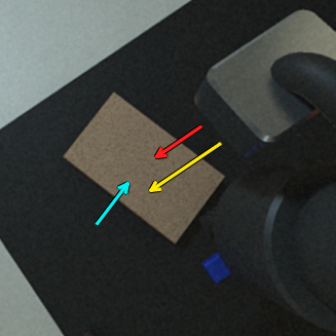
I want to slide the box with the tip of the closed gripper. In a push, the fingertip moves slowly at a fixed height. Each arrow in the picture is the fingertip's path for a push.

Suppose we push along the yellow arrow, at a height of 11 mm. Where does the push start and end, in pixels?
From (220, 143) to (151, 190)

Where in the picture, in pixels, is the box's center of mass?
(141, 167)

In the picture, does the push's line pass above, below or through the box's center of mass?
Below it

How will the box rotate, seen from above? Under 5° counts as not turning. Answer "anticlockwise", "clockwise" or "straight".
clockwise
